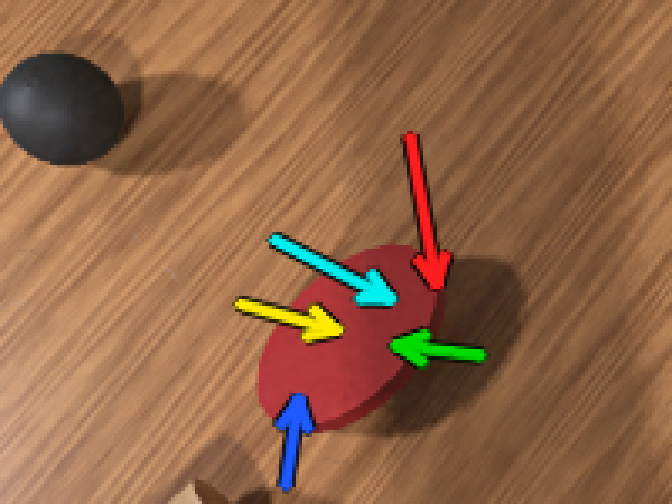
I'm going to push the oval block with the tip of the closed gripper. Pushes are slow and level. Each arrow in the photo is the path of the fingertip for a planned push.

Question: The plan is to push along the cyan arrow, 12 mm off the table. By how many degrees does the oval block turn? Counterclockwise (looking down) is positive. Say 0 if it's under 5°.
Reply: -38
